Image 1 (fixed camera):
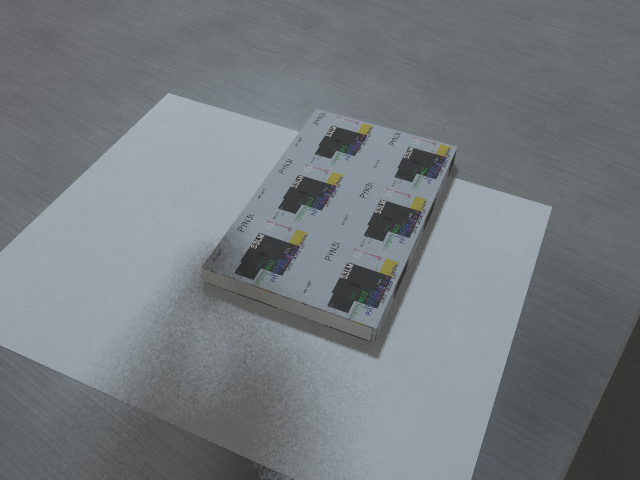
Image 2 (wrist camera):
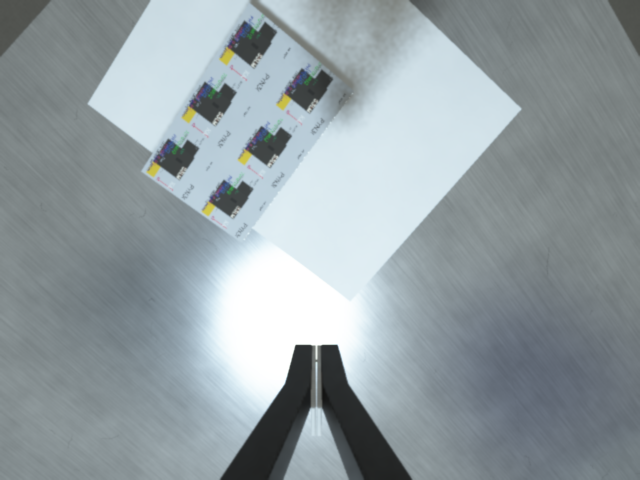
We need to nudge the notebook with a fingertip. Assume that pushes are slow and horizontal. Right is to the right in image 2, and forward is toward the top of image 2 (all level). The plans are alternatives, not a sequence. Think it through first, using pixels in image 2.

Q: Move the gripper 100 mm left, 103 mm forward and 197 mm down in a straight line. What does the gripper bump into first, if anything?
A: Path of the gripper's tip: (316, 355) to (200, 122)
Height above the table: 170 mm to -28 mm
After 194 mm, a finger hits the notebook at (214, 140).
Answer: The notebook

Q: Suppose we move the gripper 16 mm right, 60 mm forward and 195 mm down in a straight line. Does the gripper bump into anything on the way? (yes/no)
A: Path of the gripper's tip: (316, 355) to (334, 172)
Height above the table: 170 mm to -25 mm
After 179 mm, a finger hits the table at (335, 189).
Answer: yes

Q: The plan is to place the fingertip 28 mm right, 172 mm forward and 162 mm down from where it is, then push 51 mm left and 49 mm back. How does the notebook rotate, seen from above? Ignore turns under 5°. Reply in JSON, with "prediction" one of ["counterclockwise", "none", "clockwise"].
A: Center of mass: (246, 132)
Path: (355, 18) to (285, 91)
The line of the push goes through the center of mass.
That leaves almost no lever to turn it.
Answer: {"prediction": "none"}
